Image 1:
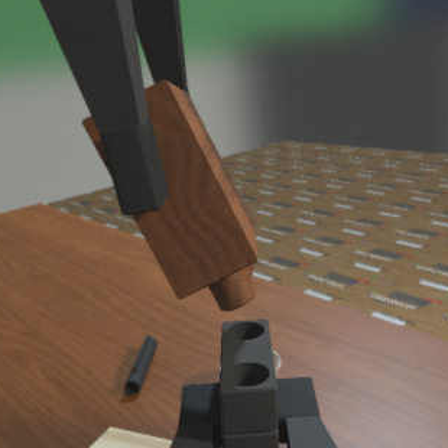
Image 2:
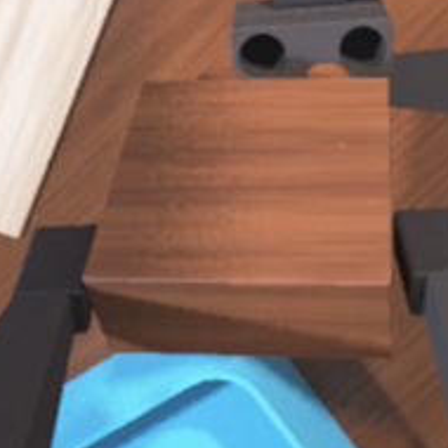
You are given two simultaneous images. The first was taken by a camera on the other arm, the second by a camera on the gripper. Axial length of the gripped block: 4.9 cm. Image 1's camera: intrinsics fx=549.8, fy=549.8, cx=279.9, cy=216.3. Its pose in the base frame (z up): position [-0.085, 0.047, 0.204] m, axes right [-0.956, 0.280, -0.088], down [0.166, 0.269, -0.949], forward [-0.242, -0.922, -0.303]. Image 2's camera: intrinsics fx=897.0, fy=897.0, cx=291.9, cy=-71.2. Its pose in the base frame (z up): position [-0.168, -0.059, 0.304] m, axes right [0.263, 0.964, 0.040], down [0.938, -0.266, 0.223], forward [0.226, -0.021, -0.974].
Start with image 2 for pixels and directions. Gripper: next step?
Tilt the gripped block's rear end 6.3° right and 24.3° to the near side, pivoting on its tip. Shift the gripped block 7.7 mm right and 1.1 mm to the near side. Then slide it straight in.
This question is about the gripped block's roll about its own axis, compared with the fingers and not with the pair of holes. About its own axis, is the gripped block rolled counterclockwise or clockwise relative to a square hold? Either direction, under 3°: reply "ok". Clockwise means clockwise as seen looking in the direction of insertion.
counterclockwise
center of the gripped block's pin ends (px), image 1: [239, 289]
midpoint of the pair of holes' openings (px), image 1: [246, 350]
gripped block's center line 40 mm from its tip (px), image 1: [161, 139]
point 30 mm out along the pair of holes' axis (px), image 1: [240, 228]
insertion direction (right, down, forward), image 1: [0.02, 0.96, 0.28]
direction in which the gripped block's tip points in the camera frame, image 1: [0.44, 0.88, 0.17]
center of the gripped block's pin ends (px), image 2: [274, 80]
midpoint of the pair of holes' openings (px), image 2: [312, 52]
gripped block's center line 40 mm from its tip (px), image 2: [248, 267]
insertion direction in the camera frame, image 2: [-0.01, -0.16, 0.99]
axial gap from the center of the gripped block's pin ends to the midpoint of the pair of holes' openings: 12.3 mm
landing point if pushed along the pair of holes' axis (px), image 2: [274, 60]
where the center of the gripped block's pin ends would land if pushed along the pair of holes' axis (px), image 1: [242, 335]
